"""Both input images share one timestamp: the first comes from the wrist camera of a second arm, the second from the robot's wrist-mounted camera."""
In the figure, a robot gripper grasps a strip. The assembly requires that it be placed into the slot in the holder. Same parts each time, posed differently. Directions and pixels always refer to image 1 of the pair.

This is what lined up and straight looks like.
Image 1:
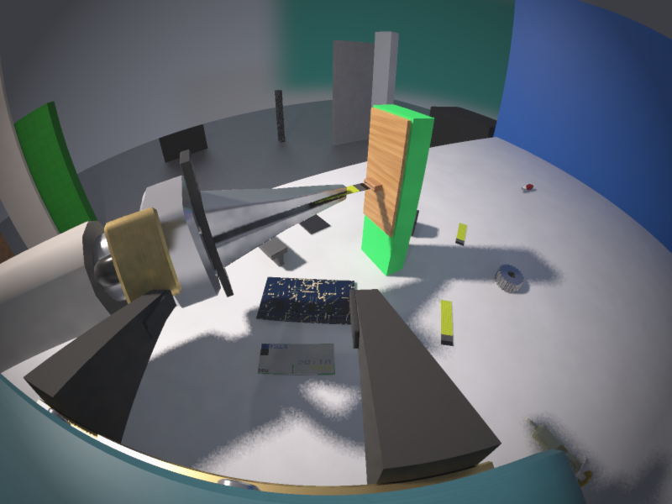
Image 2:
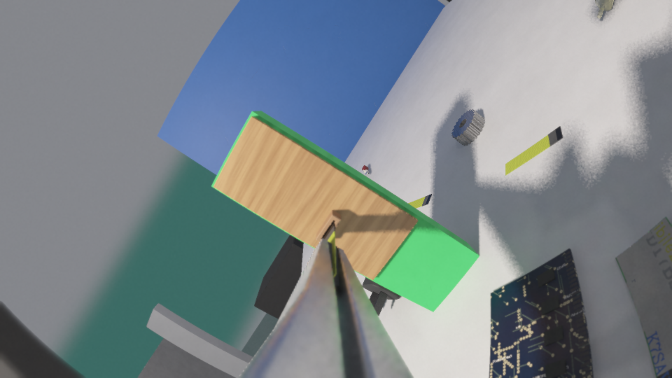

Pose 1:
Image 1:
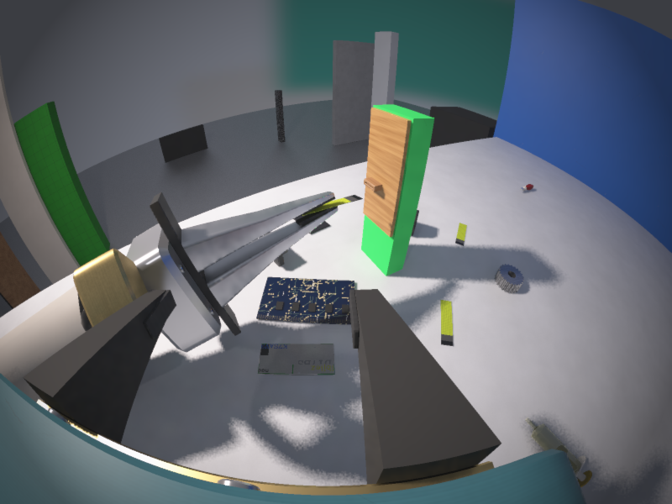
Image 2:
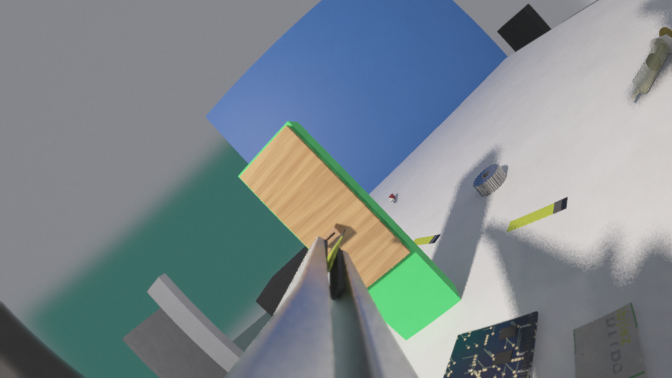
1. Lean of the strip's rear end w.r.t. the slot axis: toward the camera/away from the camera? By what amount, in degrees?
toward, 1°

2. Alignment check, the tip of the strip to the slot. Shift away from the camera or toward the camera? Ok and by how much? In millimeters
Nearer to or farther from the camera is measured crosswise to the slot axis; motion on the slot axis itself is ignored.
away, 9.0 mm
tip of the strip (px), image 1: (358, 196)
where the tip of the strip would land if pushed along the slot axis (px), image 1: (377, 192)

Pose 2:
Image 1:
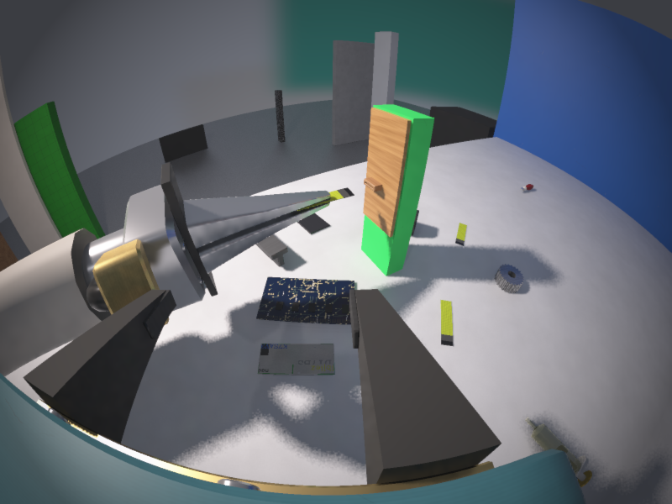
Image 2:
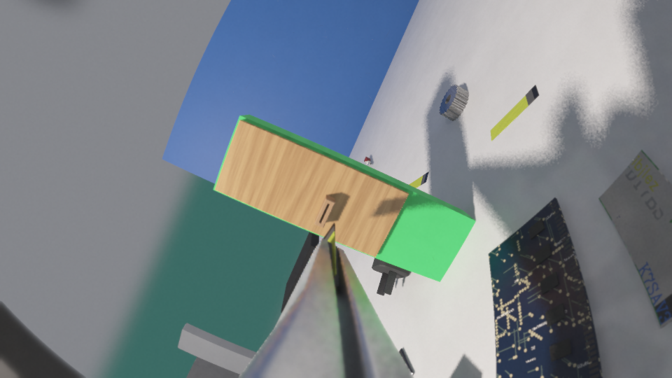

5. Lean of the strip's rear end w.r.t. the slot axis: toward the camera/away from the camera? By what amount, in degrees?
0°

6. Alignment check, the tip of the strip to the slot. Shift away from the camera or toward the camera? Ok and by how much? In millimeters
toward, 4.3 mm
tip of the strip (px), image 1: (351, 191)
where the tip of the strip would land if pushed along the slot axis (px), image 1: (366, 187)

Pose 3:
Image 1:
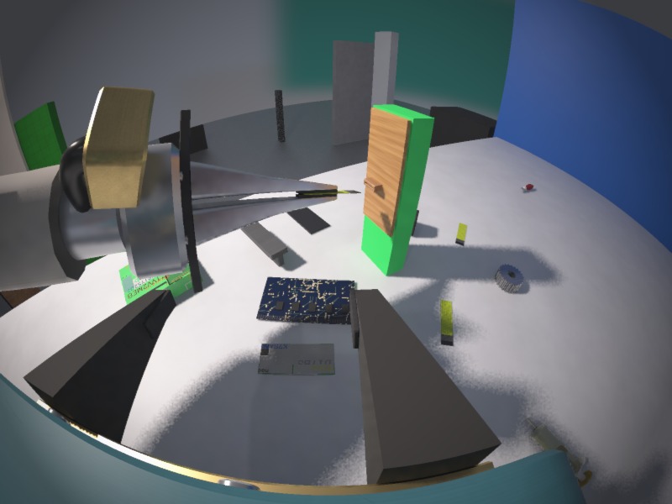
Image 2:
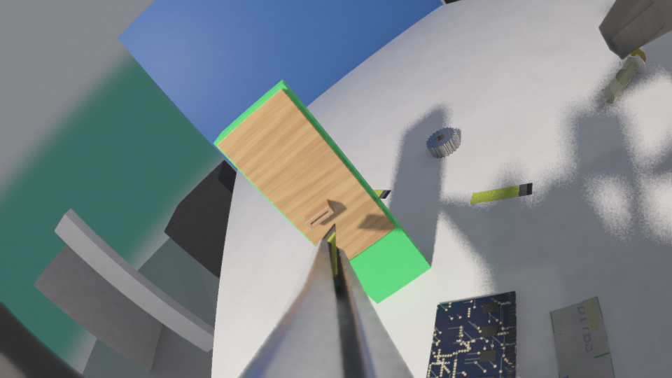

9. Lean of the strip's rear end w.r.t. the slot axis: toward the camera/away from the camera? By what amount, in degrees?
toward, 7°
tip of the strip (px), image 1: (357, 191)
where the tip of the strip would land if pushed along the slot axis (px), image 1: (369, 188)
